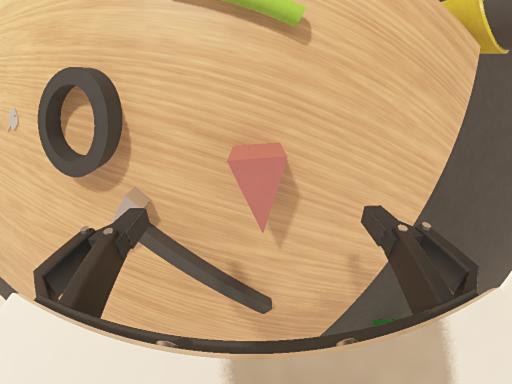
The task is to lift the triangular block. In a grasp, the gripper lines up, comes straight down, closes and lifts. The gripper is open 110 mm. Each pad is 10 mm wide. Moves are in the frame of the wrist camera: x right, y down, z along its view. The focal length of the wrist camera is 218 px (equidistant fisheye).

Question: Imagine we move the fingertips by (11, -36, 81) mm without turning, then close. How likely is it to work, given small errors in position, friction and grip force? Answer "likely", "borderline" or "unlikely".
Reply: likely

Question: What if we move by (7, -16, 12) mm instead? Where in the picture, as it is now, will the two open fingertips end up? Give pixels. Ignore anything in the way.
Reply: (168, 186) and (363, 184)

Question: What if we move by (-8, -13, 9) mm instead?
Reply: (143, 190) and (342, 188)
